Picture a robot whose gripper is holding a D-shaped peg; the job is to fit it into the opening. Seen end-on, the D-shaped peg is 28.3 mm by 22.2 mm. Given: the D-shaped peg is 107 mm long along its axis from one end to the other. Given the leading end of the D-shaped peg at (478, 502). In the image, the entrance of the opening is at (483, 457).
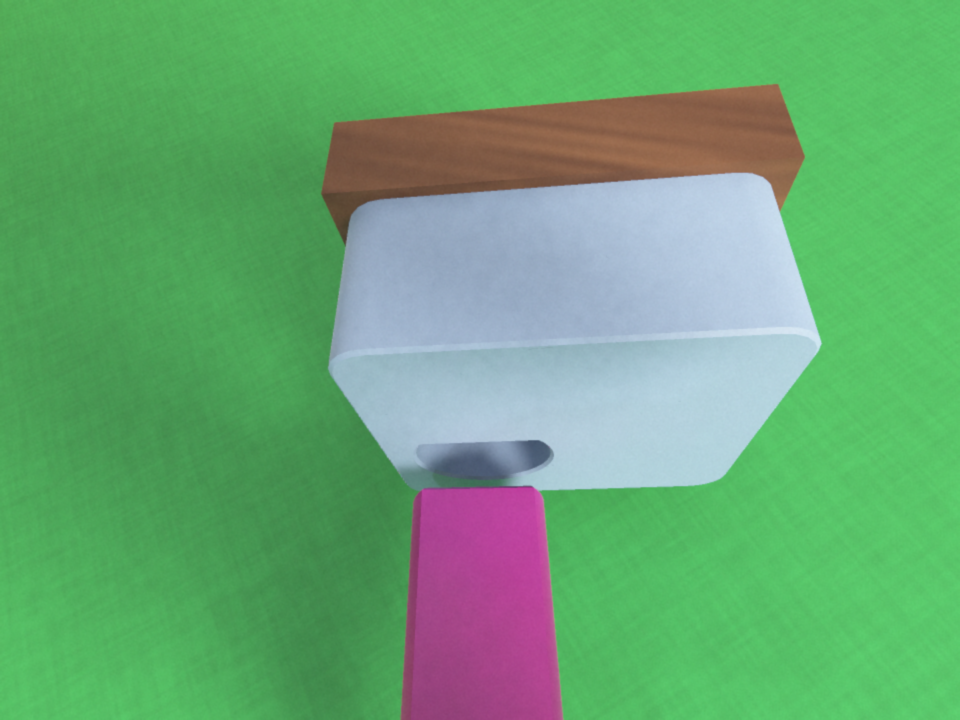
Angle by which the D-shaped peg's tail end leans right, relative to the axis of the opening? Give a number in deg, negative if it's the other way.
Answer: 1

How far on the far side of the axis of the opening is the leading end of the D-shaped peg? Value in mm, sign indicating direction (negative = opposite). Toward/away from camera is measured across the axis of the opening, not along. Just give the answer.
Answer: 6.8

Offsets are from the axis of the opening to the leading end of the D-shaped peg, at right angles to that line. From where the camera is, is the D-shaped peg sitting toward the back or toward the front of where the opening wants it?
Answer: back

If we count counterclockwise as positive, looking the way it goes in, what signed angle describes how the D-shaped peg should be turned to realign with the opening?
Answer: 6°

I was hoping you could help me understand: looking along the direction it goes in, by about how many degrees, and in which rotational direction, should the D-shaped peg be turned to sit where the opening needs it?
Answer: 6° counterclockwise

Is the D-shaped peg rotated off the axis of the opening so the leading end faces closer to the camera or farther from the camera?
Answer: farther
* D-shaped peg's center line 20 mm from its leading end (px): (479, 595)
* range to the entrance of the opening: 13.1 cm
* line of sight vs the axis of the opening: 70°
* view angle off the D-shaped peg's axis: 64°
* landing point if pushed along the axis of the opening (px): (478, 468)
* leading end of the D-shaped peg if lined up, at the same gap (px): (483, 492)
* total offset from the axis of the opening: 6.9 mm
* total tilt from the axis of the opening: 10°
